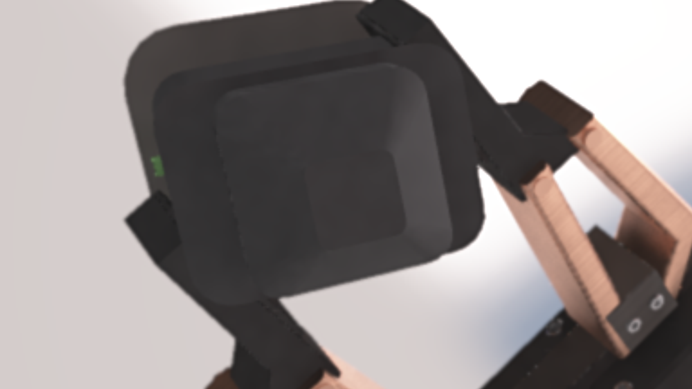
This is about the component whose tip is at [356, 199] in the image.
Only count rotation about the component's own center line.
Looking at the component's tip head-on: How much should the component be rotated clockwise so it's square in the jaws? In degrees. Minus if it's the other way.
-31

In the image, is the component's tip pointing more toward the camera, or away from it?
toward

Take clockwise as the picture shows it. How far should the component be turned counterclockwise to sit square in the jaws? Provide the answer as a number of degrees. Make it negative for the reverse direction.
31

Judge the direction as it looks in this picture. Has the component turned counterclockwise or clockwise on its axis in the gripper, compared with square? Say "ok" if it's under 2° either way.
clockwise

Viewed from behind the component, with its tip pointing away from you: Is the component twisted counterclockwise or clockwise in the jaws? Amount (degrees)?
counterclockwise, 31°
